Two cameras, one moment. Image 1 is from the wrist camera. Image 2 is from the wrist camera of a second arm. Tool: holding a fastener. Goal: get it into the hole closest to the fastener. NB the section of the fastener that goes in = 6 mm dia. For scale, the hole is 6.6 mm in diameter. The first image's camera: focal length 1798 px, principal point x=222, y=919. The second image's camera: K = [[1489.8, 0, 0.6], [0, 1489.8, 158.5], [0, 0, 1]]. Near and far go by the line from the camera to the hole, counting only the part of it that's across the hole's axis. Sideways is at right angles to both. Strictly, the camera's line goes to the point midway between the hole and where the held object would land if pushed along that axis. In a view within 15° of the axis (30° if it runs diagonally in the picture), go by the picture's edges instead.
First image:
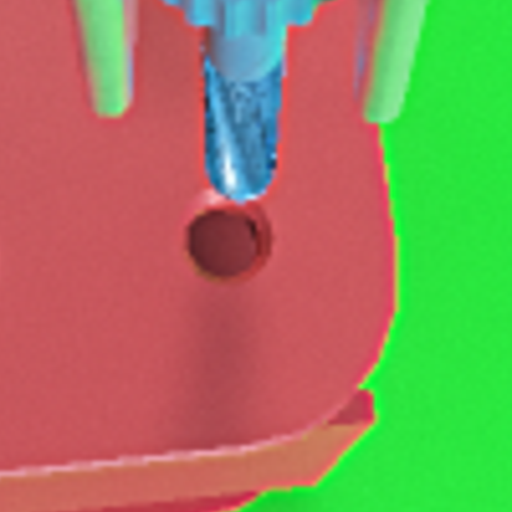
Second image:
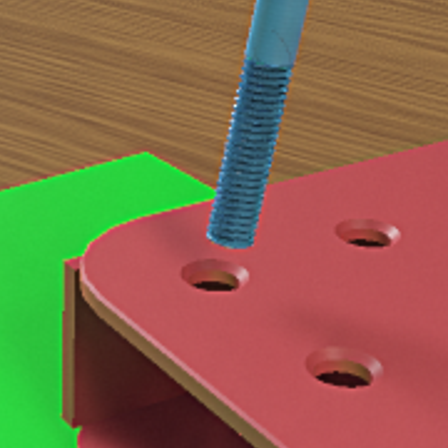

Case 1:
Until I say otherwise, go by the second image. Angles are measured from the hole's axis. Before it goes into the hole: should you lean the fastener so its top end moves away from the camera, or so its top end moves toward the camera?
toward

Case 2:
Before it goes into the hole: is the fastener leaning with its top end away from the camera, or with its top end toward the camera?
away

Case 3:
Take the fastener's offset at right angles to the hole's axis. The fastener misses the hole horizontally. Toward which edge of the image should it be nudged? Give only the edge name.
left

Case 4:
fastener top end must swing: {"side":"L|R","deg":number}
{"side":"L","deg":8}

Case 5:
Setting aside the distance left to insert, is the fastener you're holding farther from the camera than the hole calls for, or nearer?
Nearer

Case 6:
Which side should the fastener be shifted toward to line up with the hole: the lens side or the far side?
the far side

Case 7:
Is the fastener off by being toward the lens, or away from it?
Toward the lens, 3.0 mm.
